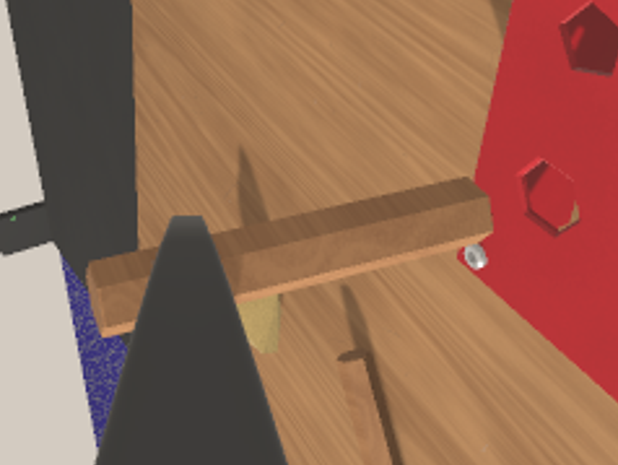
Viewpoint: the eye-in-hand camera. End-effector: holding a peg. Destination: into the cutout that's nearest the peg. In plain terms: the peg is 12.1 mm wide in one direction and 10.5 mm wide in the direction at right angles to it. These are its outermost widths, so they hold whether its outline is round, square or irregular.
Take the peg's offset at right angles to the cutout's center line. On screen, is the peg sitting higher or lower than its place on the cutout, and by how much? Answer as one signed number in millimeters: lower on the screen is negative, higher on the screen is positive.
+2.4 mm
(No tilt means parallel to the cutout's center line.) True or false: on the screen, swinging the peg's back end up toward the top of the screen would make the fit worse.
True
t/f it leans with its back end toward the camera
false
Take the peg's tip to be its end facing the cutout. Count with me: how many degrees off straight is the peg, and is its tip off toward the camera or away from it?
4 degrees, toward the camera.
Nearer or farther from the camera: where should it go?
nearer
